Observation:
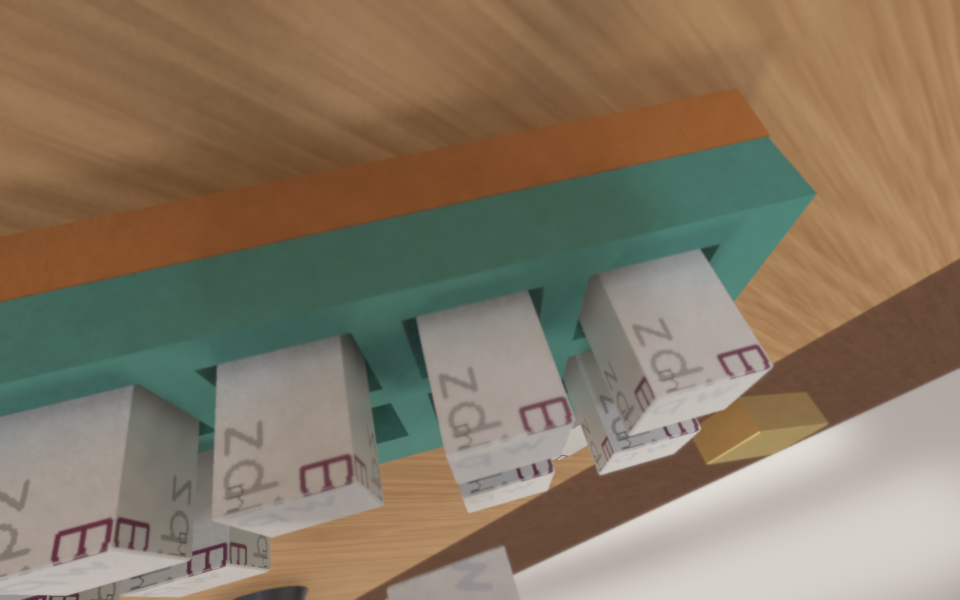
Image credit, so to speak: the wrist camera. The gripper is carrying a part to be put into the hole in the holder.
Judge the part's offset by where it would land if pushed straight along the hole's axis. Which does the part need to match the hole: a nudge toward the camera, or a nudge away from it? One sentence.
It needs a nudge away from the camera.

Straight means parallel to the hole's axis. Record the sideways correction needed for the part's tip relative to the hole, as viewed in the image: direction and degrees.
Right, 3.2°

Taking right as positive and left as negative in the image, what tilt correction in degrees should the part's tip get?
3.2°

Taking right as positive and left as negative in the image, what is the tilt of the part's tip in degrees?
-3.2°

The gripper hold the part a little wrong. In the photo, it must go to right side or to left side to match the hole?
Left side

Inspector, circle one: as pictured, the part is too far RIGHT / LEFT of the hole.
Right
